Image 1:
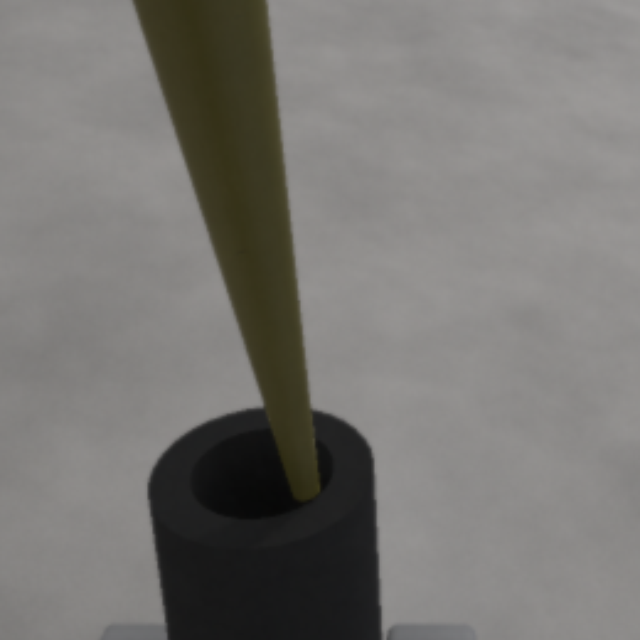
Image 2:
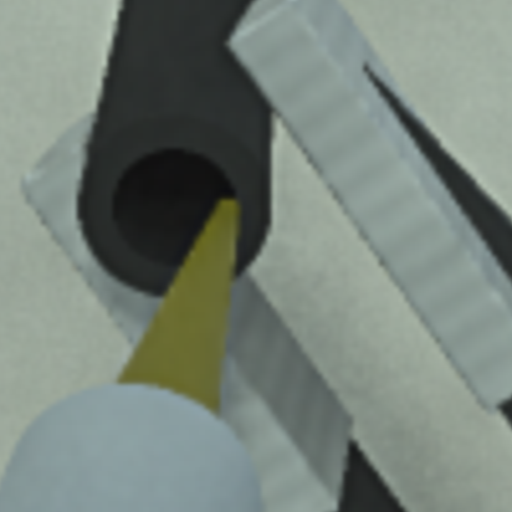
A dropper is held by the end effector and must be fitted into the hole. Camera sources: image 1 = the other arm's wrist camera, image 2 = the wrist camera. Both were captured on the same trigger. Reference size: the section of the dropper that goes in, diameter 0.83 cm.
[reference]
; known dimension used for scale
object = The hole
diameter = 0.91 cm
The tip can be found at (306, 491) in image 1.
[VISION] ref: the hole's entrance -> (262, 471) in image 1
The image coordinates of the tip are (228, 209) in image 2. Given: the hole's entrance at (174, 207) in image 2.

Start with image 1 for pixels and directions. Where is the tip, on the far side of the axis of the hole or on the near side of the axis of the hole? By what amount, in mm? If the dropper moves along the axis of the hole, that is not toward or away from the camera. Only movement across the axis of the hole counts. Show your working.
Image 1: tip at (306, 491), hole at (262, 471)
Image 2: tip at (228, 209), hole at (174, 207)
Let g be the gap along the axis, d the offset away from image 1's camera, and s the offset to the right in image 1
s ≈ 2.6 mm
In image 1 it looks -1.6 mm out along the axis: 0.8 g + 0.61 d - 0.01 s = -1.6
In image 2 it looks 3.9 mm across the axis (right is positive): -0.81 d + 0.58 s = 3.9
Solving: g = 0.3 mm, d = -3.0 mm
=> Near side, 3.0 mm
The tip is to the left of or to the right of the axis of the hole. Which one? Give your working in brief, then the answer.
Tip at (306, 491), hole at (262, 471)
Gap along the axis ≈ 0.2 mm
Pushed straight in, it lands at (306, 495)
Its miss has a component of 42.1 px right
Scale that way ≈ 16.23 px/mm
Offset = 42.1 / 16.23 = 2.6 mm
=> Right
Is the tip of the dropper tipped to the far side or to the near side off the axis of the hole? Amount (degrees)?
Near side, 3°
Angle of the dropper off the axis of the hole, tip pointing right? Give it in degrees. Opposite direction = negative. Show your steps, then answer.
Tip at (306, 491)
20 mm back along its center line: (244, 198)
If it were straight, that would be at (284, 199)
The difference has a component of 40.4 px left
At about 18.33 px/mm, that's 40.4 / 18.33 = 2.2 mm
Its back end leans asin(2.2 / 20) = 6° that way, so its tip points right
=> 6
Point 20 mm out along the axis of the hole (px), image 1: (236, 186)
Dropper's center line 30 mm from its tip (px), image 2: (166, 400)
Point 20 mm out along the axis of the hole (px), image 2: (162, 313)
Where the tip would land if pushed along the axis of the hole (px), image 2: (228, 208)
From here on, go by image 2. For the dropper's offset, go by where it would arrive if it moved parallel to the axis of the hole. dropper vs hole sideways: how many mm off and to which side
3.9 mm, right
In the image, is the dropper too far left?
No
